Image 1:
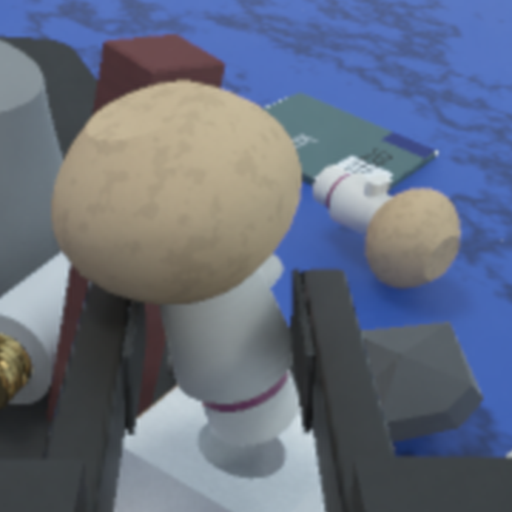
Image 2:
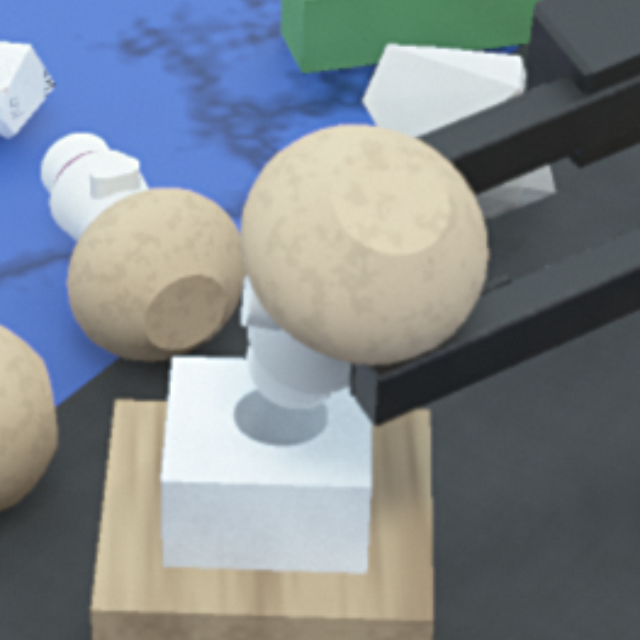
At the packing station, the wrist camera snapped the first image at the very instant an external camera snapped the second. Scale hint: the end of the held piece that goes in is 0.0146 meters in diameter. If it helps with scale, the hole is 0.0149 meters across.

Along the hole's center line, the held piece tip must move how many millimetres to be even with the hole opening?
8.4 mm

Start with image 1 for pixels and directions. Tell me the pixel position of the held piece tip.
[255, 415]

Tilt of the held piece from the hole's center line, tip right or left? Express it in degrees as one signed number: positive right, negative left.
28

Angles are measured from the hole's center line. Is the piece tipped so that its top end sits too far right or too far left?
left

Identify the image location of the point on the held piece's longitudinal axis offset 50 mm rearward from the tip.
[154, 133]

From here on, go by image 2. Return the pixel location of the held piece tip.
[292, 367]

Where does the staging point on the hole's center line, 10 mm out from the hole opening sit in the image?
[282, 364]

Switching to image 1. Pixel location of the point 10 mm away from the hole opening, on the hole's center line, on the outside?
[255, 399]

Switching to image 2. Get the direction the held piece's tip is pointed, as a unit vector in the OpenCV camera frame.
[-0.26, 0.40, 0.88]

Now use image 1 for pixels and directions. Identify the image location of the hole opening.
[241, 446]

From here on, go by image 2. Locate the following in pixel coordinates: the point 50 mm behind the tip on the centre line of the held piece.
[383, 212]

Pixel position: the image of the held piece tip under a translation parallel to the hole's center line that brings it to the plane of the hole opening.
[291, 410]

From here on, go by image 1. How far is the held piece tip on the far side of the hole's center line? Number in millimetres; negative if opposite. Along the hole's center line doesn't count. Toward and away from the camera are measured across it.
-1.9

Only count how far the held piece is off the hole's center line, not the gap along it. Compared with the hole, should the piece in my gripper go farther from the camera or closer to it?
It should go farther from the camera.

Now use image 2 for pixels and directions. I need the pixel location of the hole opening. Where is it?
[281, 415]

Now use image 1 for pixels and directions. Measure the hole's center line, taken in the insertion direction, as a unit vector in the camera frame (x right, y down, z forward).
[-0.21, 0.83, 0.52]

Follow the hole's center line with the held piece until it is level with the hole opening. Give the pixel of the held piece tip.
[244, 455]
